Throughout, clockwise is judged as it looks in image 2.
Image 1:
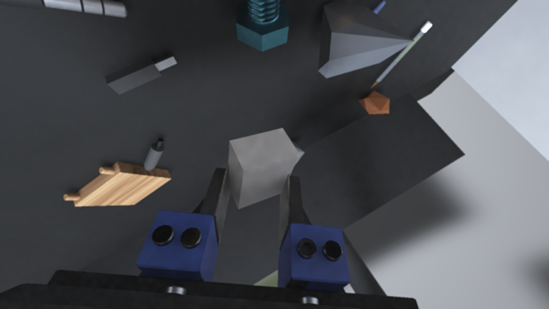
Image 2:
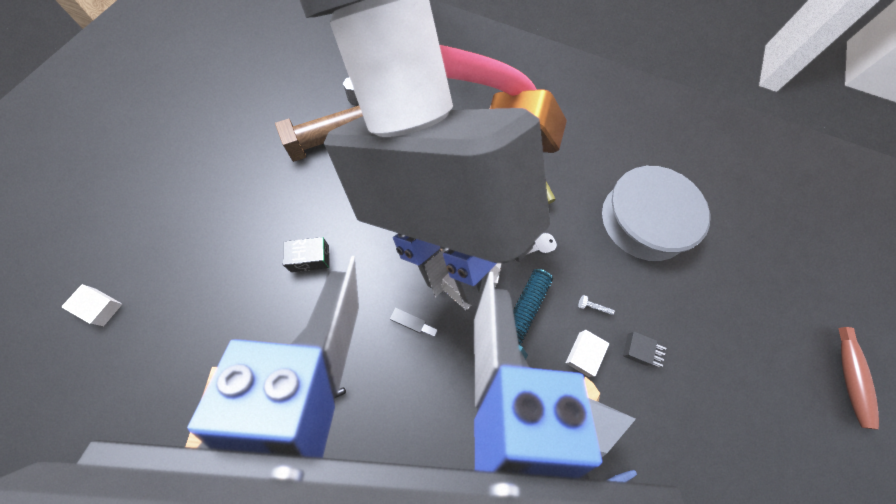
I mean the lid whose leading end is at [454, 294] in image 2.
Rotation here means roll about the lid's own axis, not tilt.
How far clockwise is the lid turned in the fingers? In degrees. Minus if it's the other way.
30
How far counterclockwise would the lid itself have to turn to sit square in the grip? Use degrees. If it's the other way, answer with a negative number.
30
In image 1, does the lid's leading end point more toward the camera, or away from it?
Away
